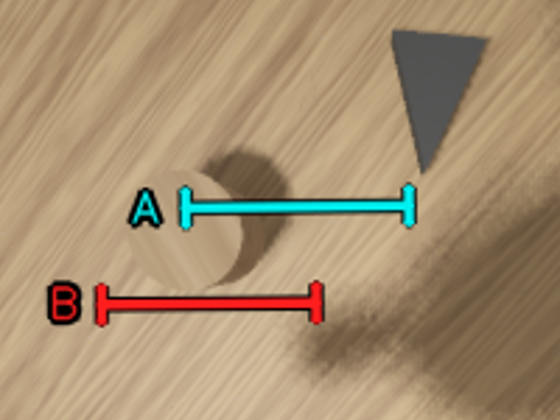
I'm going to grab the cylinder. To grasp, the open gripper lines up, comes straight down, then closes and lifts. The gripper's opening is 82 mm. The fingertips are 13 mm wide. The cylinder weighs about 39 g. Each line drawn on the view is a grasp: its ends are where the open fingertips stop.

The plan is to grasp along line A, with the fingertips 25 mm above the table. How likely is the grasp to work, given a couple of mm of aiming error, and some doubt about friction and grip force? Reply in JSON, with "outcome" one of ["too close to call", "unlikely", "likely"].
{"outcome": "unlikely"}
